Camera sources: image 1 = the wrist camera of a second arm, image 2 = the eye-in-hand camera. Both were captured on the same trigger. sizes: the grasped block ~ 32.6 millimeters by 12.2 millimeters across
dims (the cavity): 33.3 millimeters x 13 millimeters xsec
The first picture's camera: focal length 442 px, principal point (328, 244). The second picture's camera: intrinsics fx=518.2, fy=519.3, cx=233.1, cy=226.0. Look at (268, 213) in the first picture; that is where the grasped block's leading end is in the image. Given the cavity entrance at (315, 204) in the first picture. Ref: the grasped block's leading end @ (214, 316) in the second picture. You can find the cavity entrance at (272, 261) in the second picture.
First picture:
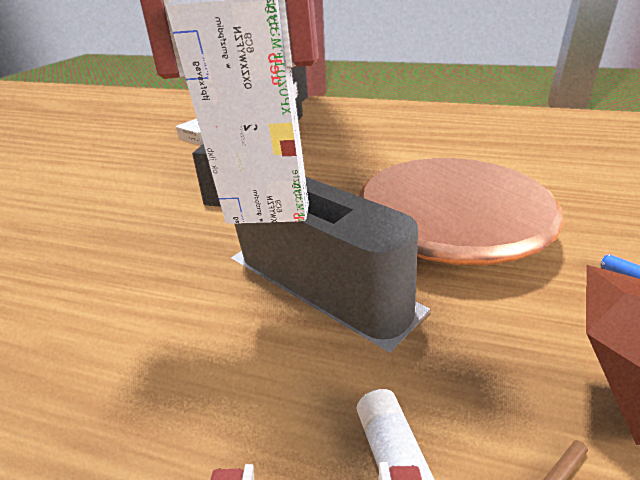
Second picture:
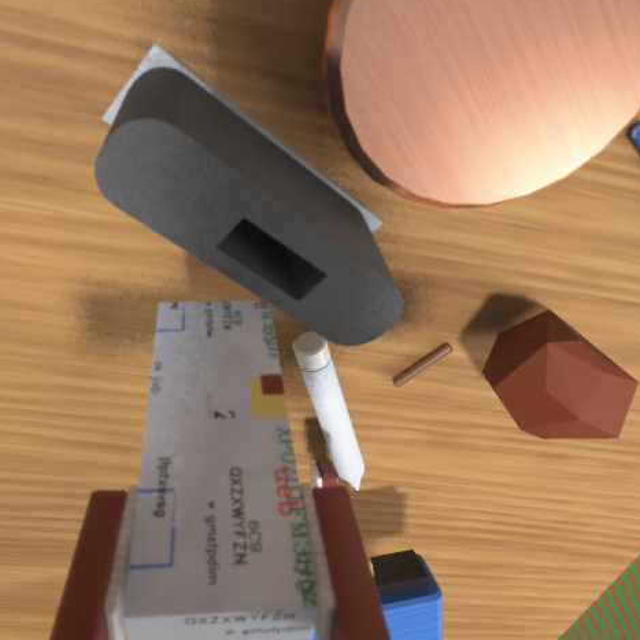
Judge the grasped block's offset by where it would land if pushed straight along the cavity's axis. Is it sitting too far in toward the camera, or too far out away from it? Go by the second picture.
Too far out away from it

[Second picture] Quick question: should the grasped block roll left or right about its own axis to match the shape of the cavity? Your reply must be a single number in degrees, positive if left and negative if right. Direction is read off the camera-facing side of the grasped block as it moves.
-38

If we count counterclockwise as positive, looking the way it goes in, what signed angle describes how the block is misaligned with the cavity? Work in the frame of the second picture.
38°

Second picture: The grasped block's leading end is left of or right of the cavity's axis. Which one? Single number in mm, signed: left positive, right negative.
18.8

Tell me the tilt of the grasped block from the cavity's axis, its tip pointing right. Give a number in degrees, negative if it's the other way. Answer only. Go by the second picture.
-1

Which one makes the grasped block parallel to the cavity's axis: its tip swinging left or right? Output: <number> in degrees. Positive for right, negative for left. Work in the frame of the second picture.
1

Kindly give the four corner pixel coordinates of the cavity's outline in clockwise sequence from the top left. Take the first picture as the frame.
(278, 200), (298, 187), (353, 209), (333, 224)

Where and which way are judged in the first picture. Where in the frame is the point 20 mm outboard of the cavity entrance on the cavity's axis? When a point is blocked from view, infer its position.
(309, 164)

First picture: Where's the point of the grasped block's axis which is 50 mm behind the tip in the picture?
(243, 92)

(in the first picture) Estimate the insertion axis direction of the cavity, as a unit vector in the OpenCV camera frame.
[0.09, 0.79, 0.61]

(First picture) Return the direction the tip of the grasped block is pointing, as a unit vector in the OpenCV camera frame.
[0.08, 0.78, 0.62]

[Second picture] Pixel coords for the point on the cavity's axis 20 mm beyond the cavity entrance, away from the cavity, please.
(280, 305)

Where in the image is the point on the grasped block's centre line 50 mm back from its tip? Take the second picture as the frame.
(218, 471)

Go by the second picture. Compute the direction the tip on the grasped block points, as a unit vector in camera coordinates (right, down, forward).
[-0.05, -0.53, 0.85]

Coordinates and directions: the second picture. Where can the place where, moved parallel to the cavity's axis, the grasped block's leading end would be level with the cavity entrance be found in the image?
(214, 302)

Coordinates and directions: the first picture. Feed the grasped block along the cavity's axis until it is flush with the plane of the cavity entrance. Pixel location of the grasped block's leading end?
(270, 226)
